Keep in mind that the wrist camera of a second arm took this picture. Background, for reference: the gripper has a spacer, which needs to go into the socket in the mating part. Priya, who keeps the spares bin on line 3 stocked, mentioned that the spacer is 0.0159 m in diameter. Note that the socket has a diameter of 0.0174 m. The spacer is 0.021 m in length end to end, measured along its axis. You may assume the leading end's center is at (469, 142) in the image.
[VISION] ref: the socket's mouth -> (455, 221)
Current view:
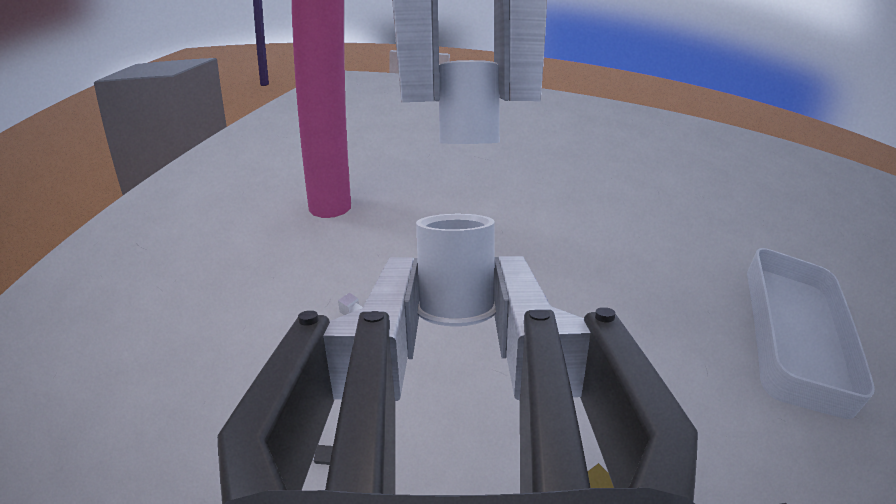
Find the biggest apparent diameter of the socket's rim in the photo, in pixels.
59

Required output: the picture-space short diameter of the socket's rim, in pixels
13

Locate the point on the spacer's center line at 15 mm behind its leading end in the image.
(468, 86)

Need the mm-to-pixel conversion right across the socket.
3.4

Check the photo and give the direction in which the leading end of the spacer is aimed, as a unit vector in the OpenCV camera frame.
[0.02, 0.96, 0.28]

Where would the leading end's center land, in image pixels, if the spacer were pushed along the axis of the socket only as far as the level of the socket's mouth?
(470, 228)

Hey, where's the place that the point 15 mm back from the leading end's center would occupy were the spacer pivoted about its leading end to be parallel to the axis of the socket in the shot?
(468, 86)

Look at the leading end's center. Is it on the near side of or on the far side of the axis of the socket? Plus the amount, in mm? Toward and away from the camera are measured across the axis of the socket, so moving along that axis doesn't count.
9 mm to the near side

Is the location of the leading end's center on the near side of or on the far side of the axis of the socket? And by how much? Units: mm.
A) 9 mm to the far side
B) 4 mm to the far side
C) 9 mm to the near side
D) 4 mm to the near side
C
